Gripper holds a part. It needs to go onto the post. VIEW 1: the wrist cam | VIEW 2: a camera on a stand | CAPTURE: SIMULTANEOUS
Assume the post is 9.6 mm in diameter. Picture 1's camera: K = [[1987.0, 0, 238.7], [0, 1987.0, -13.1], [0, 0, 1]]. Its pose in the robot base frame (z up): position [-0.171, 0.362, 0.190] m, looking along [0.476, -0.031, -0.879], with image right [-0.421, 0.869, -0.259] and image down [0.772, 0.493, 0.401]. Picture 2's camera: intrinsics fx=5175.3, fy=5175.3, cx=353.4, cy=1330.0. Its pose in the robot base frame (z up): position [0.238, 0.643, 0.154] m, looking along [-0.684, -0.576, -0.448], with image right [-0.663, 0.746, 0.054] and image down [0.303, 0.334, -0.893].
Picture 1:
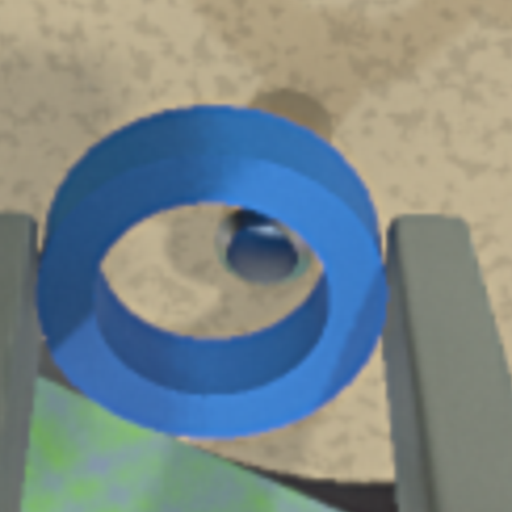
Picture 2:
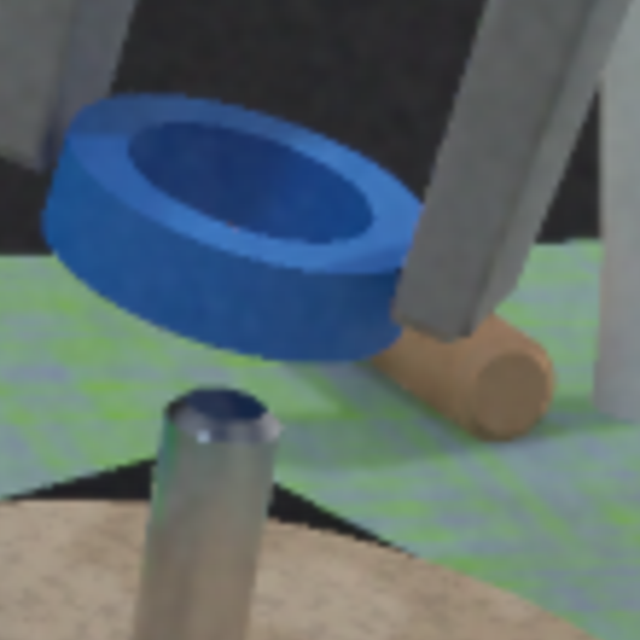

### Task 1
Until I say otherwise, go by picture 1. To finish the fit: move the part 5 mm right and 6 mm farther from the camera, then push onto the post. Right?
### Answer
No. Tilt the part's rear end 8° left, pivoting on its leading end. Then make that move, and push it straight on.
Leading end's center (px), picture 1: (212, 247)
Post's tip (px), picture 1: (262, 255)
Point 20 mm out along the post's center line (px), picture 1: (234, 391)
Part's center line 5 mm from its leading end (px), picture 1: (212, 280)
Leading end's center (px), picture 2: (223, 274)
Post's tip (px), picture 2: (225, 404)
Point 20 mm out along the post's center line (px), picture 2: (263, 167)
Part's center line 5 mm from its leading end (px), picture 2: (240, 218)
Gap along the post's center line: 8 mm
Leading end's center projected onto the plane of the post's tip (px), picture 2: (208, 367)
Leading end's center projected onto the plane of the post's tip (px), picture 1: (224, 196)
